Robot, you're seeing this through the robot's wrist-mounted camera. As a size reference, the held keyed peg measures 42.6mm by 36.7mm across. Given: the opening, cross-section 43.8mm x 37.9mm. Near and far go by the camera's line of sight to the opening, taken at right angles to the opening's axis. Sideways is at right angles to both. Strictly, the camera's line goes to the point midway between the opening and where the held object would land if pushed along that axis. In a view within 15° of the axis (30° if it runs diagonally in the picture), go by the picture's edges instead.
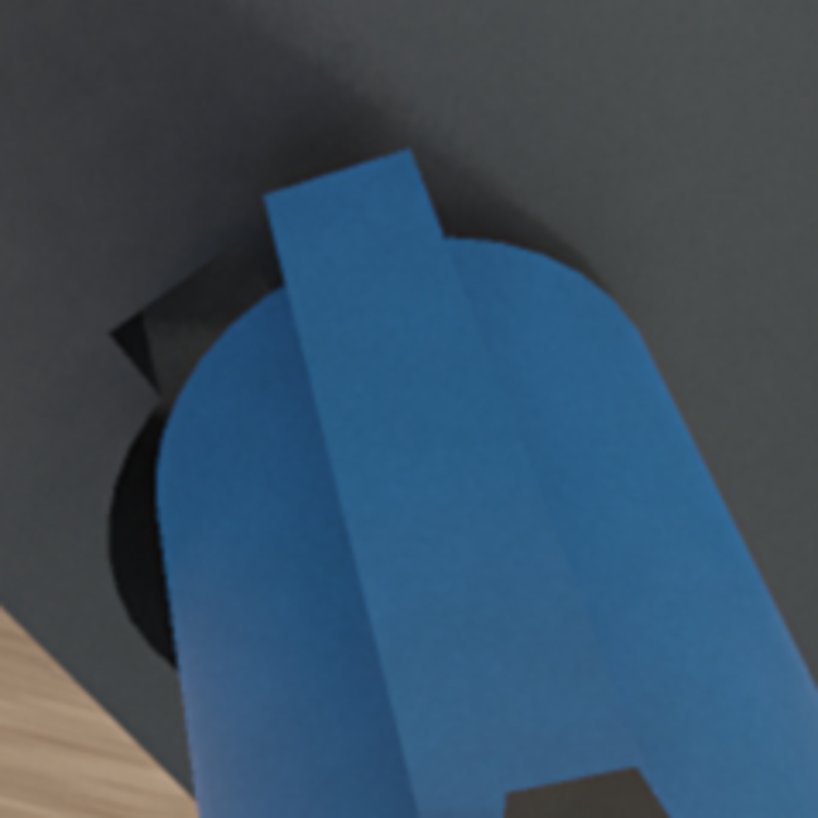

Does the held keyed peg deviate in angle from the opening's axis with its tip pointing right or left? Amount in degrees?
Right, 3°
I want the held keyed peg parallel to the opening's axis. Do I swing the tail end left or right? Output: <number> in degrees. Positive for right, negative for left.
3
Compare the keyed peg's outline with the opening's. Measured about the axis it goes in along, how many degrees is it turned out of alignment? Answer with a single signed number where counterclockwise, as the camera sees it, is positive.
-18 degrees
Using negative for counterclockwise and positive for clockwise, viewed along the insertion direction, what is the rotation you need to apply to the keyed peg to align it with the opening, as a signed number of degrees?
-18°
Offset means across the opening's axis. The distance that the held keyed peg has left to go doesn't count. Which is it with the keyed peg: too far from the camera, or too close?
Too close to the camera, 5 mm.
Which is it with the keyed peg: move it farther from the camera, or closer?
Move it farther from the camera, 5 mm.
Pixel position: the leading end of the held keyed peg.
(408, 473)
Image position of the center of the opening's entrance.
(353, 521)
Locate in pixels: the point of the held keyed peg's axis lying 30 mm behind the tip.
(492, 751)
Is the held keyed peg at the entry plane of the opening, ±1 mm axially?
No
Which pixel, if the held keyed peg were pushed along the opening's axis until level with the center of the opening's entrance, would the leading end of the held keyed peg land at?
(397, 444)
